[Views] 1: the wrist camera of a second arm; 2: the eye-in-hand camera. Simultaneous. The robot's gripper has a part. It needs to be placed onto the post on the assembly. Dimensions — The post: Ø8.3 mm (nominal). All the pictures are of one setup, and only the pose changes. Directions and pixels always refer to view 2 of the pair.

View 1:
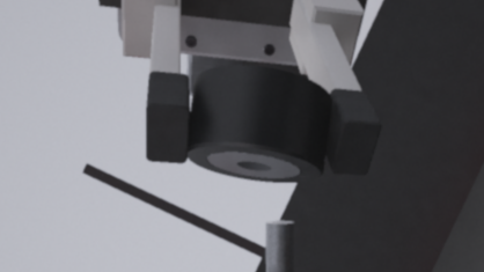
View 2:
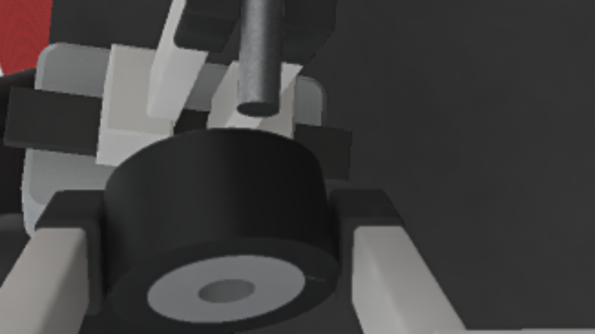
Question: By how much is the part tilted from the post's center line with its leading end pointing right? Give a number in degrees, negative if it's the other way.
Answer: -10
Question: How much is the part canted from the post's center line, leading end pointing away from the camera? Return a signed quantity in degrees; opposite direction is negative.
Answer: 14
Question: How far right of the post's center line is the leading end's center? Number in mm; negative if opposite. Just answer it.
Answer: -7
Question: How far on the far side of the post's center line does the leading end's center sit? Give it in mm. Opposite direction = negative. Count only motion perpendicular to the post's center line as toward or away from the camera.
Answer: -1
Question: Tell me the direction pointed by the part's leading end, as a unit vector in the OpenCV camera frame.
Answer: [-0.12, -0.86, 0.50]

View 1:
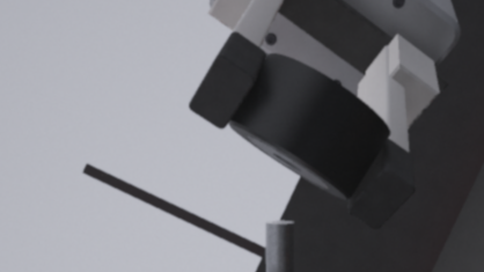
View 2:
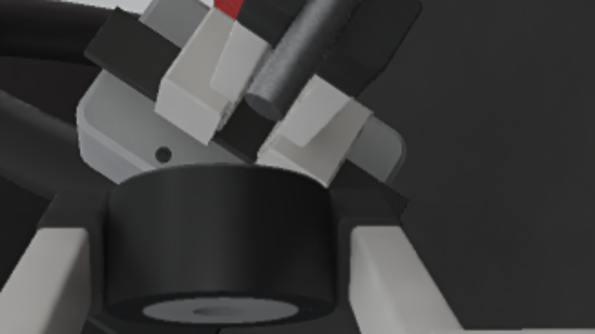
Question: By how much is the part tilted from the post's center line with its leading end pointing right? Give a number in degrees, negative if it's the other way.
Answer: -32
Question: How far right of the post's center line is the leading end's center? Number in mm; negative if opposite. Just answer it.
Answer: 2
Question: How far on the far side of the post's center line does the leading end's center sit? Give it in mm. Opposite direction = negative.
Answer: 5
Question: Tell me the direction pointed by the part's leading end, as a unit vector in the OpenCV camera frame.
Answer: [-0.01, -0.96, 0.29]

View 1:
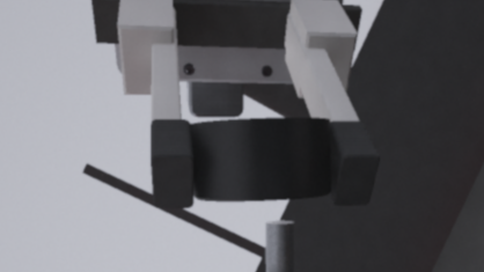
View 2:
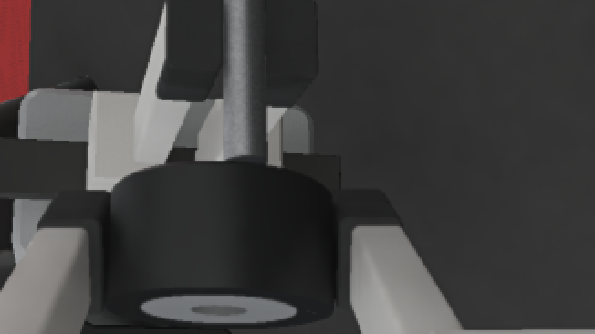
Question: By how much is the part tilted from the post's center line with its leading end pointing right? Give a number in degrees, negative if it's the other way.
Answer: 2
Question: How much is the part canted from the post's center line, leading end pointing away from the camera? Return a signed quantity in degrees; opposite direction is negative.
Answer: 1
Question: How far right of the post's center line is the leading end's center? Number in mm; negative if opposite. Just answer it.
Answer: -4
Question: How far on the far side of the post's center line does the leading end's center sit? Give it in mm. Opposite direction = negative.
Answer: -3
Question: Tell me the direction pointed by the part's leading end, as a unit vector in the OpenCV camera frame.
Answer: [0.02, -0.95, 0.30]

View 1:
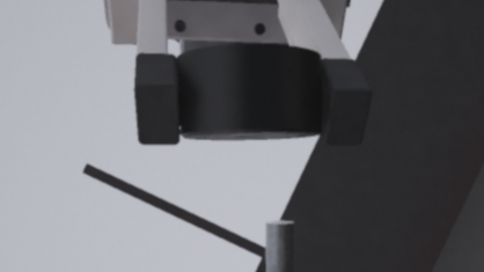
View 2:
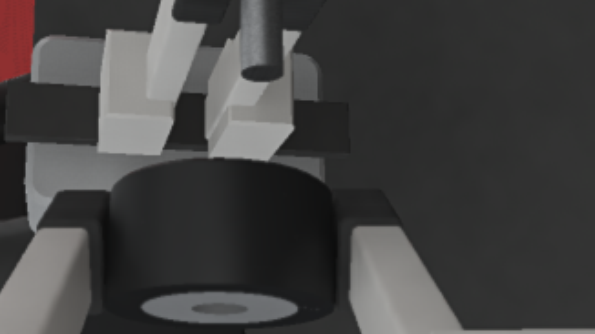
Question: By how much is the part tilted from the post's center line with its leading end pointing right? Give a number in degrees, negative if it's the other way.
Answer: 1
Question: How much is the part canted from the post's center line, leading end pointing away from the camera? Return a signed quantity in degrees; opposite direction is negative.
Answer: 2
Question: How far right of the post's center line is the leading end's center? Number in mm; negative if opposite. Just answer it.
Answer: -8
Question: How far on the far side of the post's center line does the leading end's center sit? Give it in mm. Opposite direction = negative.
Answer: -1
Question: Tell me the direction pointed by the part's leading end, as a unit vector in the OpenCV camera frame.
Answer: [0.01, -0.95, 0.32]
